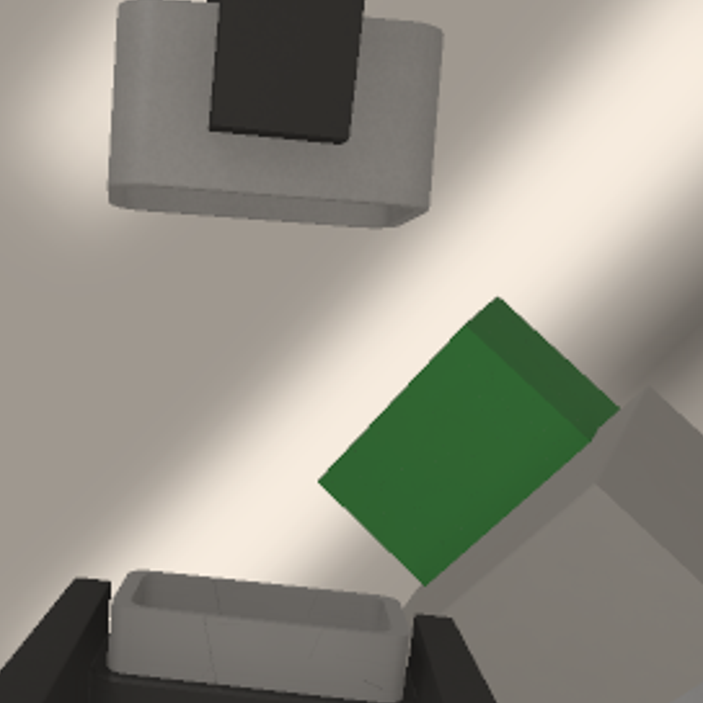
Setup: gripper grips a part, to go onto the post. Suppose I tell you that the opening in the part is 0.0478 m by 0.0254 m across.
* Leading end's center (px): [262, 208]
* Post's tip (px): [261, 600]
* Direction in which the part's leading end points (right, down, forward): [-0.06, 0.99, 0.09]
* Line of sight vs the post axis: 75°
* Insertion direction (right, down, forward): [-0.09, 0.98, 0.16]
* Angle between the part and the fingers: 4°
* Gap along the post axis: 63.2 mm
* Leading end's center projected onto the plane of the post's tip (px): [228, 567]
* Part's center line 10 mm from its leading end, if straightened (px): [268, 147]
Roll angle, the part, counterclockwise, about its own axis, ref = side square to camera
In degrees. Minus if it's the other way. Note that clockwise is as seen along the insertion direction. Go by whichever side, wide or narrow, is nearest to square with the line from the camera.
7
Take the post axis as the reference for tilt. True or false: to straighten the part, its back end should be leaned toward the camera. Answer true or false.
true
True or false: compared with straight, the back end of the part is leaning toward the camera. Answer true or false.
false
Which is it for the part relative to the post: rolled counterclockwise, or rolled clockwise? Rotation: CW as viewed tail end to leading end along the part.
Counterclockwise
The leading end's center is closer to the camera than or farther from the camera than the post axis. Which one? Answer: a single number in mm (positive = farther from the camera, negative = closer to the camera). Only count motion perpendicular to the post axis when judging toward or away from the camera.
19.7
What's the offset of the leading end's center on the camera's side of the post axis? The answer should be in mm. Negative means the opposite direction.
-19.7
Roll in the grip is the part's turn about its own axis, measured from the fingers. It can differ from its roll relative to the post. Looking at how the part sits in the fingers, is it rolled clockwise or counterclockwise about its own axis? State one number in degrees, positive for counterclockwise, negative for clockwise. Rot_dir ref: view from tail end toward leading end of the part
0
